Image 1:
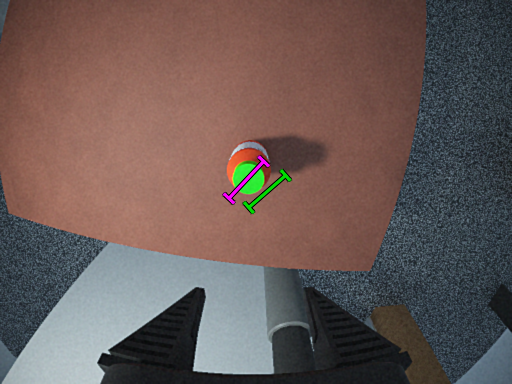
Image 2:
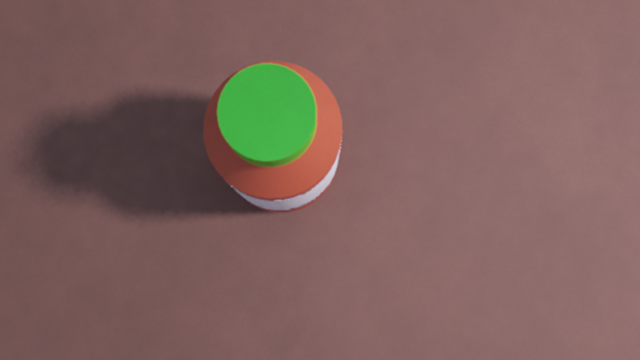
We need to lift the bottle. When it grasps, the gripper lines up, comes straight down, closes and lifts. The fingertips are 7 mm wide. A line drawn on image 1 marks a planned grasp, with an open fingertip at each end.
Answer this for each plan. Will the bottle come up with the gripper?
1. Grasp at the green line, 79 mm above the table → No
